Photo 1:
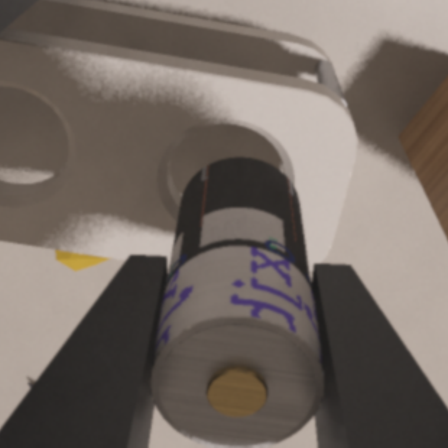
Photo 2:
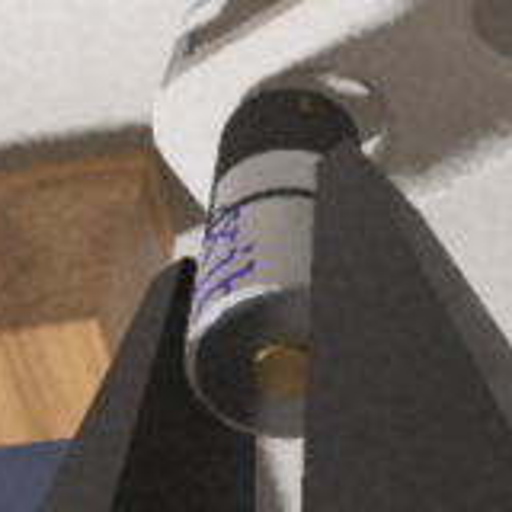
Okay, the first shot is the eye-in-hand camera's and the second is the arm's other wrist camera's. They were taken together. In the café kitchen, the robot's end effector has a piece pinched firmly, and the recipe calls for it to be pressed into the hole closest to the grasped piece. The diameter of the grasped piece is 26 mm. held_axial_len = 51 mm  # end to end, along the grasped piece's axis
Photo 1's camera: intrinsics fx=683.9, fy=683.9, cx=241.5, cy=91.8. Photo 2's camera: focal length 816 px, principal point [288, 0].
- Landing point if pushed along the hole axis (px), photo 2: [290, 135]
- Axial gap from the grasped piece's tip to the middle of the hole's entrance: 0.005 m
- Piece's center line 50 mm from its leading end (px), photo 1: [237, 388]
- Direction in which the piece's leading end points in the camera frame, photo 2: [0.01, -0.37, 0.93]

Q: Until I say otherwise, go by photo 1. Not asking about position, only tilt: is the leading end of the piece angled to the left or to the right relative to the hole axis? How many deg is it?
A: 0 degrees

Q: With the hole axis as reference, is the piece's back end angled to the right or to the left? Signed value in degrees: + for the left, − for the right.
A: 0

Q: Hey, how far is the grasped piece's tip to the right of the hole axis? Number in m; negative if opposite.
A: 0.003

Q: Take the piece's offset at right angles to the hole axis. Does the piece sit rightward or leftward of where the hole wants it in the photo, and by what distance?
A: Rightward, 3 mm
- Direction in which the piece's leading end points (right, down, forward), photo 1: [0.01, -0.37, 0.93]
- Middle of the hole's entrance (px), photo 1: [225, 181]

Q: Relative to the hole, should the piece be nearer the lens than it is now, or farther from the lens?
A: Nearer
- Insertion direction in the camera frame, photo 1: [0.01, -0.37, 0.93]
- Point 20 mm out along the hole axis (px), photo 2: [320, 203]
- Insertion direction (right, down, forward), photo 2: [0.01, -0.37, 0.93]

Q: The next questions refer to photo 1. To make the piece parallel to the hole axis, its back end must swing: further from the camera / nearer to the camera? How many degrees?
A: 0 degrees
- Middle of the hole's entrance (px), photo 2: [317, 139]
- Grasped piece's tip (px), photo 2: [289, 150]
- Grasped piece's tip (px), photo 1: [240, 209]
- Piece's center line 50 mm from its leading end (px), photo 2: [288, 366]
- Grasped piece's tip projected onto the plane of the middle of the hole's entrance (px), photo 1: [240, 197]
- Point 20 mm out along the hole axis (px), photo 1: [222, 232]

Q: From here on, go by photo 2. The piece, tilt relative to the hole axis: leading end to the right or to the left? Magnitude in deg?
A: 0 degrees

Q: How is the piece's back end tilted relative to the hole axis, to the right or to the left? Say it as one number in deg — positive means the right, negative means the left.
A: 0
